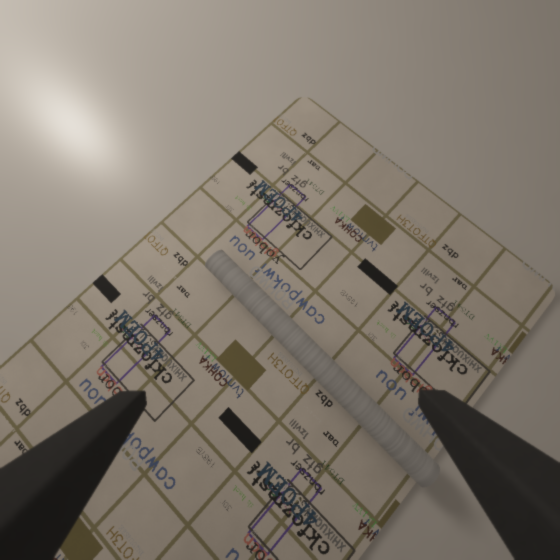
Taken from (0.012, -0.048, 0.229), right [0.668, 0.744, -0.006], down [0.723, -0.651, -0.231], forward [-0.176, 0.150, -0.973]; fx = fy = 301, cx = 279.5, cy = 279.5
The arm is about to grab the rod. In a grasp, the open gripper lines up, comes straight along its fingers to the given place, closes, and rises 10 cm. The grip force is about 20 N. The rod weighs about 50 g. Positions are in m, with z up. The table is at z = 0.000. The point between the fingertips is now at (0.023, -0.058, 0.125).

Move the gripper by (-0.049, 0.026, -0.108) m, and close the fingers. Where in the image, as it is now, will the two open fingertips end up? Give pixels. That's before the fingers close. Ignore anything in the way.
(202, 294) and (325, 294)

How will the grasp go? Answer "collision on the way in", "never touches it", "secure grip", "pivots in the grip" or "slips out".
slips out

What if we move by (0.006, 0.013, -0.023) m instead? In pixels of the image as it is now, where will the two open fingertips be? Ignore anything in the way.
(207, 377) and (426, 376)

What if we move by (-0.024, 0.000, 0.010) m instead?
(84, 340) and (373, 338)
